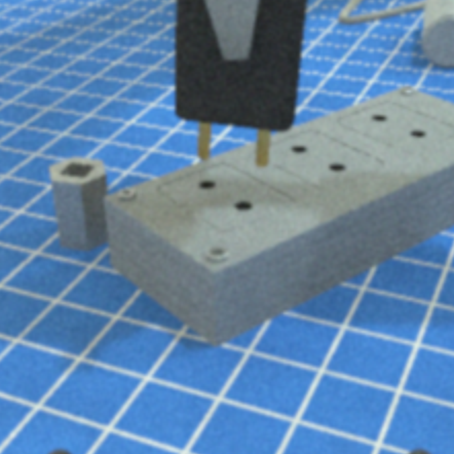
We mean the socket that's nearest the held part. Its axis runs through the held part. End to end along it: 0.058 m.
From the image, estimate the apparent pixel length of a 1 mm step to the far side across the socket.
1.5

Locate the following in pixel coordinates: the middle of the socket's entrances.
(224, 195)

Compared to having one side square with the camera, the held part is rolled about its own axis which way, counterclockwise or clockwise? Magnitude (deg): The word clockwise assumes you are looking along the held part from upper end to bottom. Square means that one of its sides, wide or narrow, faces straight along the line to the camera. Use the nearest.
Clockwise, 8.6 degrees

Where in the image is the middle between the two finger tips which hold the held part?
(237, 49)

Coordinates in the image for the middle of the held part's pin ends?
(232, 161)

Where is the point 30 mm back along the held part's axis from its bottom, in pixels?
(237, 74)

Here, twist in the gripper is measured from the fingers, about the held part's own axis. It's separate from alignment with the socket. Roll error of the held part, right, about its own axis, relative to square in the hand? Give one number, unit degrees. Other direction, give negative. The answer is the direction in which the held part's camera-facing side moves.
-8.0

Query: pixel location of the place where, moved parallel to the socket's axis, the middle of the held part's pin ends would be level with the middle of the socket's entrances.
(232, 189)

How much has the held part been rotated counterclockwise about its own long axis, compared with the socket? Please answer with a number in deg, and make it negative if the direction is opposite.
40.3

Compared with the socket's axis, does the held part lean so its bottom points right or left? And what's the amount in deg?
Left, 2.7 degrees

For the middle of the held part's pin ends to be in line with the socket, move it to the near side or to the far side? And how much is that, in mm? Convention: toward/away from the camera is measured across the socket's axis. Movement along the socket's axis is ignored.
Near side, 4.1 mm

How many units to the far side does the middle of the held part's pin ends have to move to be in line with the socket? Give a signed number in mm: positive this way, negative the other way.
-4.1

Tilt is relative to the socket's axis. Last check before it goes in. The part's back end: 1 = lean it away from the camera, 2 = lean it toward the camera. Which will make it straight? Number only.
1

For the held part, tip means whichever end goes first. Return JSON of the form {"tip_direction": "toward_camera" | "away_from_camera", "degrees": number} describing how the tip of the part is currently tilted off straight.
{"tip_direction": "away_from_camera", "degrees": 4.6}

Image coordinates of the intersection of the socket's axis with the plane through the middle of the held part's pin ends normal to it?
(224, 166)

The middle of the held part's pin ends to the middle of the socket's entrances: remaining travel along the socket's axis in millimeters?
10.3 mm
